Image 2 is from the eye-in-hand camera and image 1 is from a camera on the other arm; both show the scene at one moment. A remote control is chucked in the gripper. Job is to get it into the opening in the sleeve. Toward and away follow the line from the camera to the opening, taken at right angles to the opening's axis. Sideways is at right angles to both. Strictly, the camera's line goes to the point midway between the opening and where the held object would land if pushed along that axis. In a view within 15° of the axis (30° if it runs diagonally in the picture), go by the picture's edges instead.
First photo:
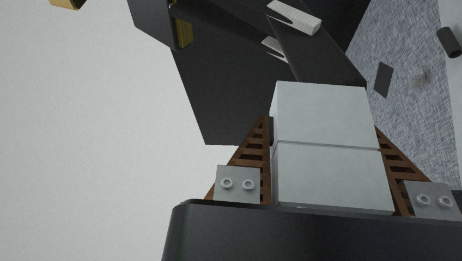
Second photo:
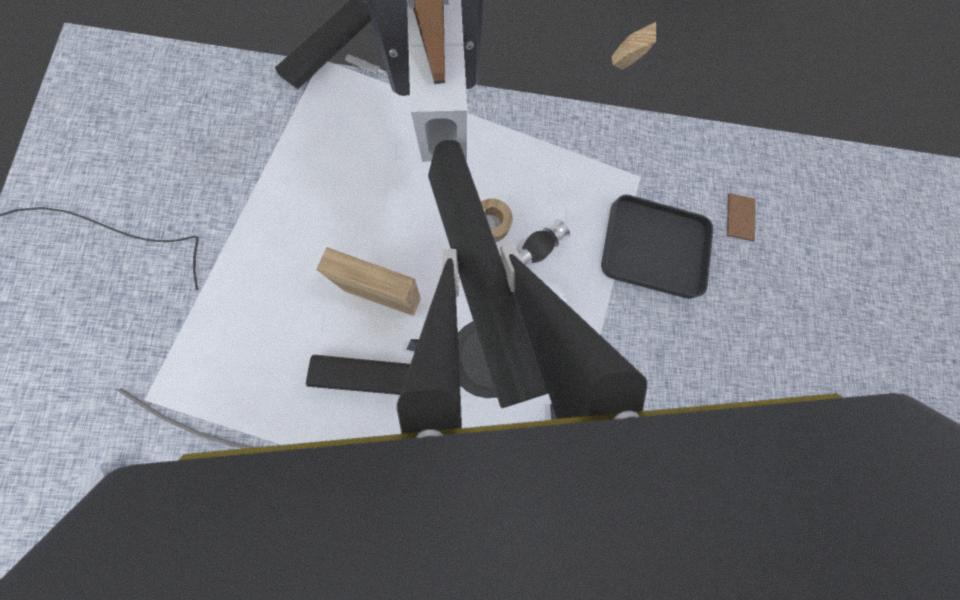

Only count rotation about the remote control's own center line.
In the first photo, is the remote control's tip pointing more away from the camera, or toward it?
Toward
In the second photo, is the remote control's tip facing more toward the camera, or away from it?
Away
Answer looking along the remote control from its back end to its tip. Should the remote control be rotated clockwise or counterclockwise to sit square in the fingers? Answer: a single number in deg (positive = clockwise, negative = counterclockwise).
-17
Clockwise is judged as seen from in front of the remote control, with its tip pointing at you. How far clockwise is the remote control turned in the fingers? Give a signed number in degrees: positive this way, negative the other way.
-17
